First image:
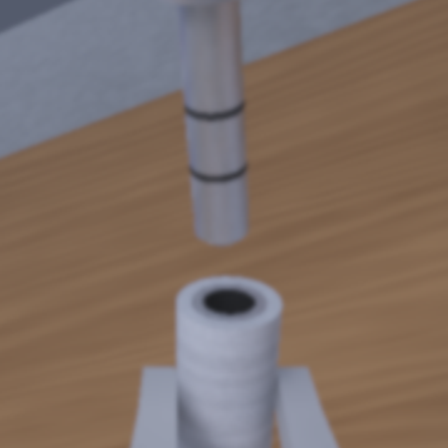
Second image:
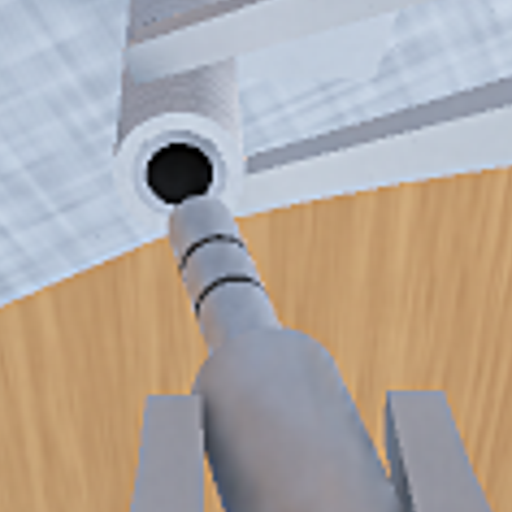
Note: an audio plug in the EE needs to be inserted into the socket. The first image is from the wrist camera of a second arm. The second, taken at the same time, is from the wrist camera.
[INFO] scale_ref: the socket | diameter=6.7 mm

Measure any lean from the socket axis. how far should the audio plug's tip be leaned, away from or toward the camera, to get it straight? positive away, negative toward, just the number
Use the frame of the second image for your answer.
+2.4°
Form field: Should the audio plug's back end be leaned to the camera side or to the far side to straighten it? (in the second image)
The back end should be leaned 2.4° to the camera side.
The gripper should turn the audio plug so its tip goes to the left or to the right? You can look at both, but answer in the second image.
So the tip goes to the right.
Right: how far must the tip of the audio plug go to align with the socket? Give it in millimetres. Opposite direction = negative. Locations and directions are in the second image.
-2
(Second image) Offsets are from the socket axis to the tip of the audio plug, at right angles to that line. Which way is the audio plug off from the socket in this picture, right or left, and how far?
Right, 2 mm
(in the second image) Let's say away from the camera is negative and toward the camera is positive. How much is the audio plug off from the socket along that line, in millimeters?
-1 mm
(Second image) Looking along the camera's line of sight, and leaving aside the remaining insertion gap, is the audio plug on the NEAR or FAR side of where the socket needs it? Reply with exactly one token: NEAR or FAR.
FAR
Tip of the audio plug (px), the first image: (222, 235)
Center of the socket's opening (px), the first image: (229, 302)
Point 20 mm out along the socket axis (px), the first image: (235, 148)
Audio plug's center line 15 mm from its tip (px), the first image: (215, 119)
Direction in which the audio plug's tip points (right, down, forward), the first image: [0.09, 0.77, 0.63]
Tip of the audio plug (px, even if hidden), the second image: (198, 222)
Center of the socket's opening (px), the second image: (179, 174)
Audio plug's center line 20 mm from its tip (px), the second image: (240, 329)
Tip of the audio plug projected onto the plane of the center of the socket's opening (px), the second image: (197, 180)
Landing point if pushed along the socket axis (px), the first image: (220, 308)
